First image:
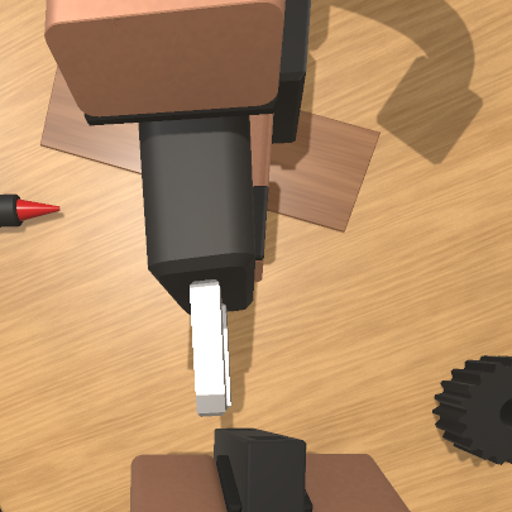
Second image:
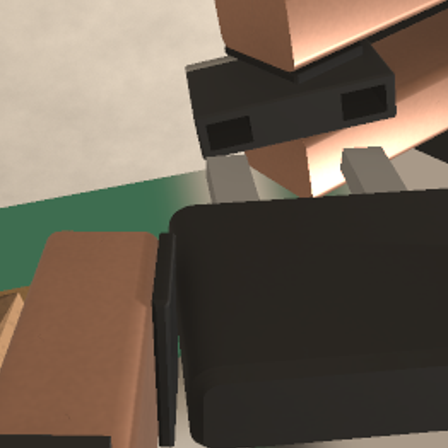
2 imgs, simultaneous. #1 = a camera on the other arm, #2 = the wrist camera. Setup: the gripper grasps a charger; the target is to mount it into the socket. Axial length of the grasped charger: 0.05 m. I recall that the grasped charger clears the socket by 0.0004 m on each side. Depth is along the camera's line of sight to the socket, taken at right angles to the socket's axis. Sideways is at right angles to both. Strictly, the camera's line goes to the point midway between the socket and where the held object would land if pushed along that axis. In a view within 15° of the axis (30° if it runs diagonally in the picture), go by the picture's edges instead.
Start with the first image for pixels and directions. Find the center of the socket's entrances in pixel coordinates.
(251, 433)
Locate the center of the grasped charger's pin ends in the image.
(217, 411)
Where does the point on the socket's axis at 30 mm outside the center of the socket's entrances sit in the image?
(255, 243)
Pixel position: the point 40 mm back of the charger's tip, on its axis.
(203, 158)
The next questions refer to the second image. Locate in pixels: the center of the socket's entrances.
(296, 118)
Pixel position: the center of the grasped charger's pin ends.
(292, 160)
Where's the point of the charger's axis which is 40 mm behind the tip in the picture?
(364, 340)
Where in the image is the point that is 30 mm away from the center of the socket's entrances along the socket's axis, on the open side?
(341, 220)
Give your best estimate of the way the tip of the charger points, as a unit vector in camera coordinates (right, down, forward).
[-0.09, -0.62, 0.78]
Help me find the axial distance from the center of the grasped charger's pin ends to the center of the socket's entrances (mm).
4 mm
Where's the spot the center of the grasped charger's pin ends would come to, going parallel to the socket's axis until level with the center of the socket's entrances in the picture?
(288, 150)
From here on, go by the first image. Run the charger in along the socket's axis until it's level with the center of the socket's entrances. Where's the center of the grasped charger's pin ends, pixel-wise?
(216, 432)
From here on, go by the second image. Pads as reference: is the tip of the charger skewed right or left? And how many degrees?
left, 7 degrees
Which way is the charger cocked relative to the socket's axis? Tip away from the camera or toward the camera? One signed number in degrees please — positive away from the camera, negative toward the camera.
-4
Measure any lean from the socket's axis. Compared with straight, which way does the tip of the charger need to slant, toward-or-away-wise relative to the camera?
Away from the camera
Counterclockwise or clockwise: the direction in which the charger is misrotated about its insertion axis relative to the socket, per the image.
clockwise
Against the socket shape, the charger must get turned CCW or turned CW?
CCW
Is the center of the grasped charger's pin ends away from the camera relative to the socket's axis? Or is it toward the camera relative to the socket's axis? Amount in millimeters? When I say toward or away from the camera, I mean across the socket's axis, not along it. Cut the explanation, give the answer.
away, 5 mm
